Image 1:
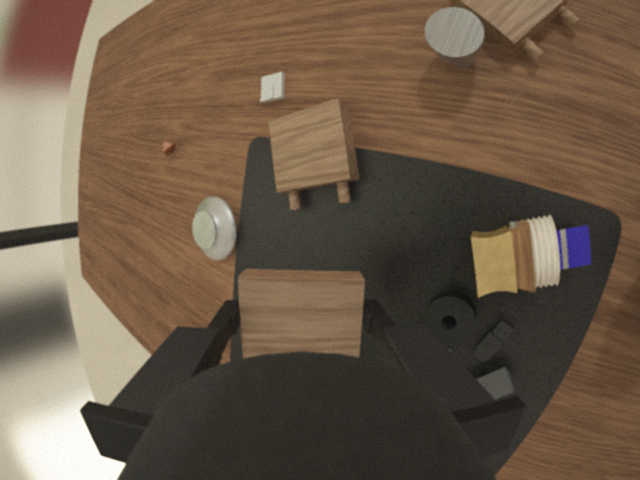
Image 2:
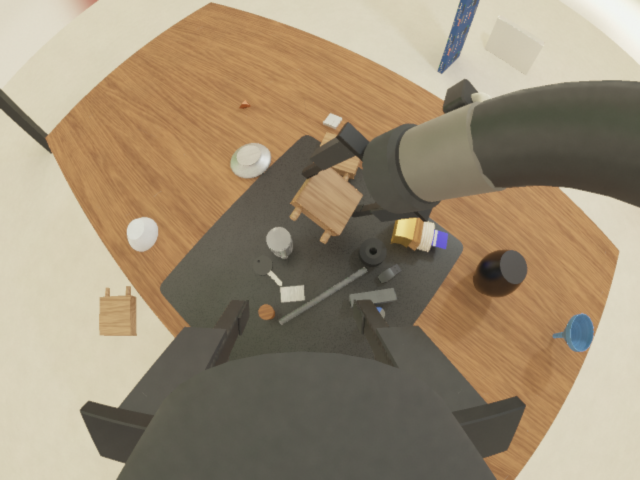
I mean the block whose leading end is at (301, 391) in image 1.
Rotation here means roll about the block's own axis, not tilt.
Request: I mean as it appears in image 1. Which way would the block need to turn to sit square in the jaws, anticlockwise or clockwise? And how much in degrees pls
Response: Anticlockwise, 3°
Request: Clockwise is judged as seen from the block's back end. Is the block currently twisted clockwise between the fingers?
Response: Yes
